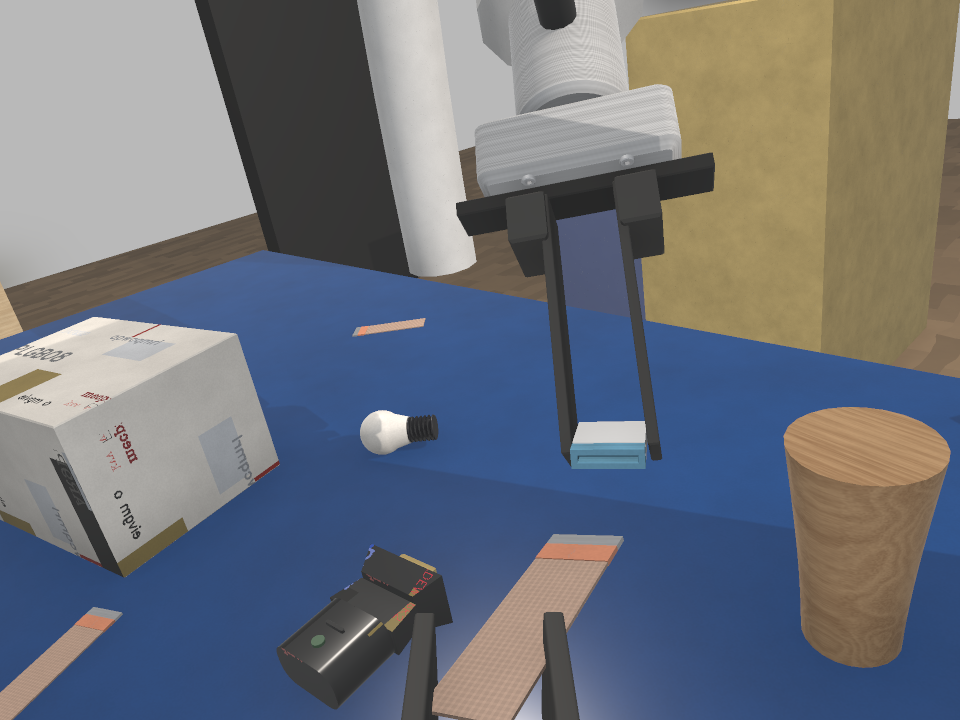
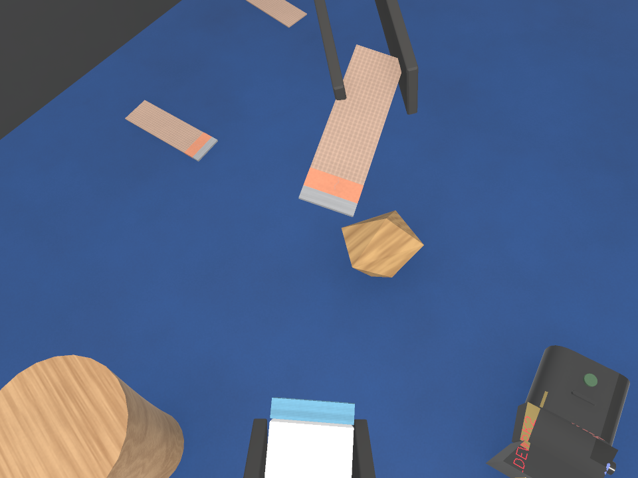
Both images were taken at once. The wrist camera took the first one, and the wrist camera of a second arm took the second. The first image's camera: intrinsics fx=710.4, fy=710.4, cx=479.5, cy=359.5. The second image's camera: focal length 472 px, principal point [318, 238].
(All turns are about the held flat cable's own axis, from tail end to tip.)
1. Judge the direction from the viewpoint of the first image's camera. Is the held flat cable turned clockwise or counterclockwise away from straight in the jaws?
Counterclockwise
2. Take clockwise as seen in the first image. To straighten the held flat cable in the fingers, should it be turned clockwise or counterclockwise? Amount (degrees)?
15 degrees clockwise
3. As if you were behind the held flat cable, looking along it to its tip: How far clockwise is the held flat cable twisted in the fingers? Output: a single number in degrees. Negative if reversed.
-15
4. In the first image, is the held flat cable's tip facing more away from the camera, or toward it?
Away
